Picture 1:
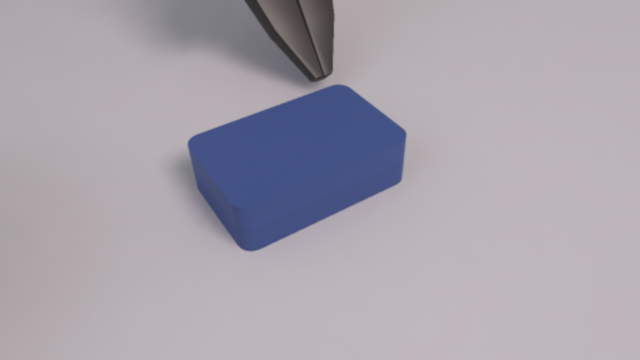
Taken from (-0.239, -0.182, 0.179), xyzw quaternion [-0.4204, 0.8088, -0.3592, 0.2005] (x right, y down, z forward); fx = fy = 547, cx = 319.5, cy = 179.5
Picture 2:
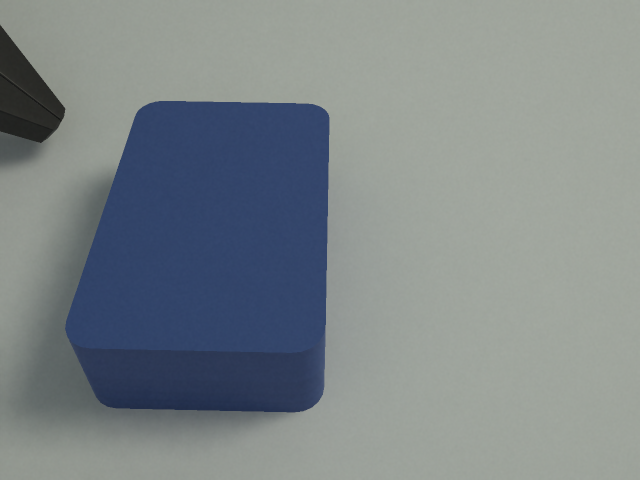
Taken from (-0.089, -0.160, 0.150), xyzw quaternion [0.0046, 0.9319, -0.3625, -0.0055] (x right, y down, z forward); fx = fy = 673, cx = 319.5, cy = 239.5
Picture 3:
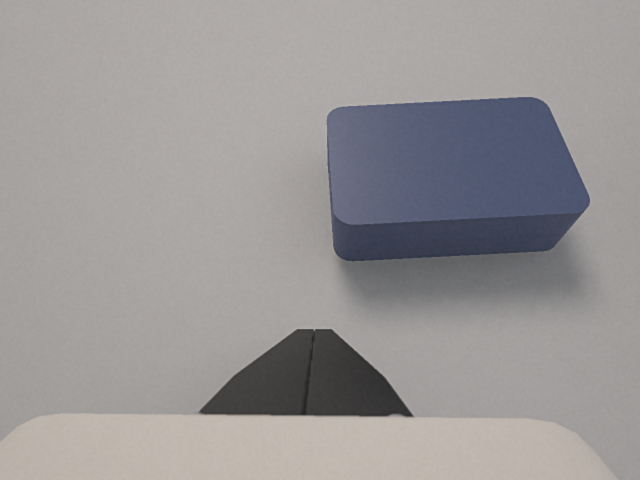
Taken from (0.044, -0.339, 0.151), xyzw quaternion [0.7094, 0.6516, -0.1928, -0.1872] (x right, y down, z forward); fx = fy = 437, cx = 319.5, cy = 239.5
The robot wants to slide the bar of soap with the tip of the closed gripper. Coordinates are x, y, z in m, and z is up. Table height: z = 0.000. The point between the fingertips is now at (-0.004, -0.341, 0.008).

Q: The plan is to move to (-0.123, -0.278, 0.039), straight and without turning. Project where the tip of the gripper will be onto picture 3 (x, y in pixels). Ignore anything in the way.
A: (440, 27)

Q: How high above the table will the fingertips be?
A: 0.039 m

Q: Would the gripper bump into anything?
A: Yes.

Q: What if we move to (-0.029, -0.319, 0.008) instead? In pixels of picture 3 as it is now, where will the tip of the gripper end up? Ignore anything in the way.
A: (367, 266)
